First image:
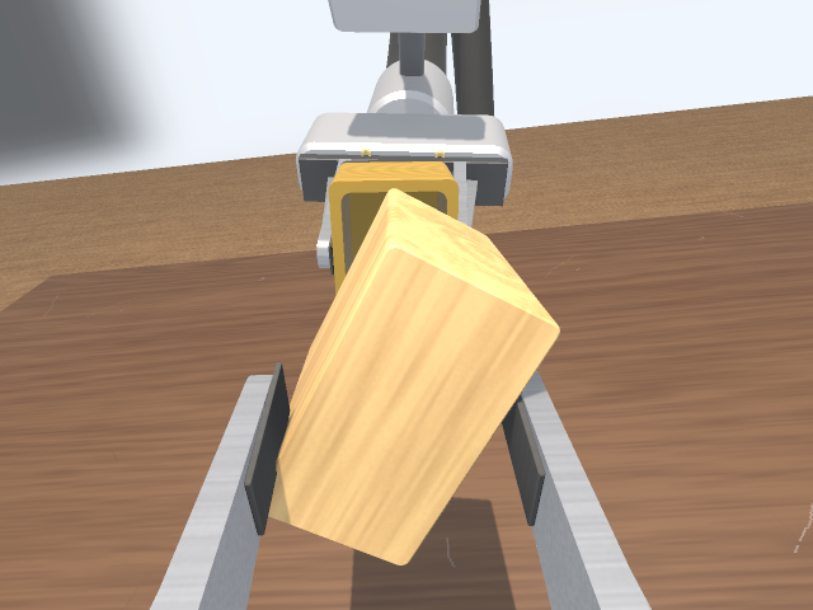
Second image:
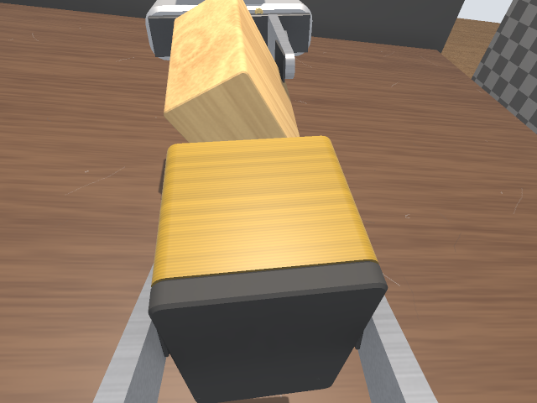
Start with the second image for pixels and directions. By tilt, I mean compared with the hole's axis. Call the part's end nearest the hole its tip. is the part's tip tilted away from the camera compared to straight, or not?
yes

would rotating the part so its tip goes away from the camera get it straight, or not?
no

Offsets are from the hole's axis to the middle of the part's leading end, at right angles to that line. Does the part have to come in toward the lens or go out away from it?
out

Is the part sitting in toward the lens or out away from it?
in

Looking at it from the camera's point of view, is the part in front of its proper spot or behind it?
front
